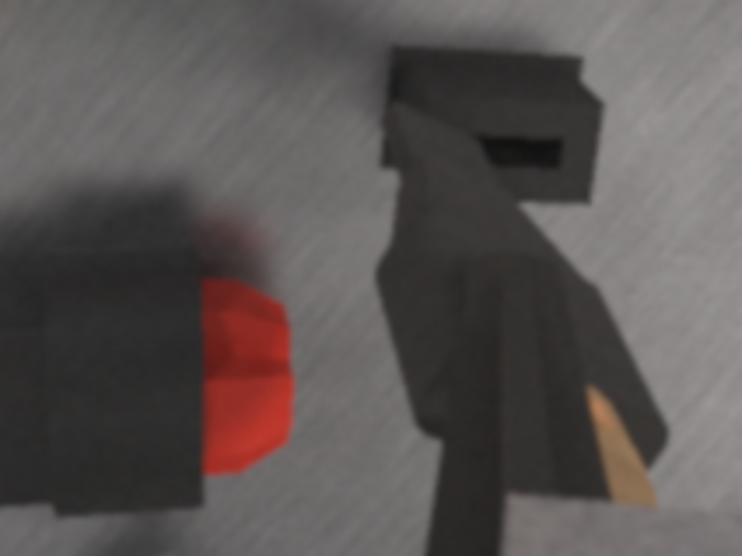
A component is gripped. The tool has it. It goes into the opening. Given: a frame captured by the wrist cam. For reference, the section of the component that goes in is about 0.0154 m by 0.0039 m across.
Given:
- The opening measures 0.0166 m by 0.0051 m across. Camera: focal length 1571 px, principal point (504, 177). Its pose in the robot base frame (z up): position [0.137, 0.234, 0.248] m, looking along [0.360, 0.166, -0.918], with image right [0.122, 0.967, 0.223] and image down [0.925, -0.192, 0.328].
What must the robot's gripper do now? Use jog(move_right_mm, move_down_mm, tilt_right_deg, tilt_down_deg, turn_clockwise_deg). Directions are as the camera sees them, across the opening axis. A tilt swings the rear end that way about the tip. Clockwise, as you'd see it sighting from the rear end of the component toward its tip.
jog(13.2, 5.3, 0, -10, -24)

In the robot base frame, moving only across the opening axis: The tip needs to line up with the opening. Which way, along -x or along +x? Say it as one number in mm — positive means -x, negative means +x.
-6.9

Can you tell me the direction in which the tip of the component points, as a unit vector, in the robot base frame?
[-0.18, 0.02, -0.98]

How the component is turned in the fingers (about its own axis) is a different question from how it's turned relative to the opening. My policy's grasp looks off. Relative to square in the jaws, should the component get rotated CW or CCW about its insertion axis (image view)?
CCW

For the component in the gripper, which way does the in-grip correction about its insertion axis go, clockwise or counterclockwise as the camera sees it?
counterclockwise

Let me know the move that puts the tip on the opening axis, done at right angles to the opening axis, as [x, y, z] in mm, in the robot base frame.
[6.9, 12.5, 0.0]

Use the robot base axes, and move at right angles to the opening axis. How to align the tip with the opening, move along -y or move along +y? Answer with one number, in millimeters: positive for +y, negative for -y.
12.5

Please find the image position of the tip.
(428, 129)

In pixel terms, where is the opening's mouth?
(511, 152)

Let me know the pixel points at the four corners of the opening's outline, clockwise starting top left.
(460, 134), (564, 138), (560, 169), (457, 165)

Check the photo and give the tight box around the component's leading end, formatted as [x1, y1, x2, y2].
[381, 100, 474, 157]

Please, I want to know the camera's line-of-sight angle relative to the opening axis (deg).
23 deg

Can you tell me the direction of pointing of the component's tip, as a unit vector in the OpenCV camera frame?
[-0.22, -0.49, 0.84]

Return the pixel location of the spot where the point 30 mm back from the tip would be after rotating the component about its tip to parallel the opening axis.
(468, 196)

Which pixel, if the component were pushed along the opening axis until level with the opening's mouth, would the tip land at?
(426, 125)
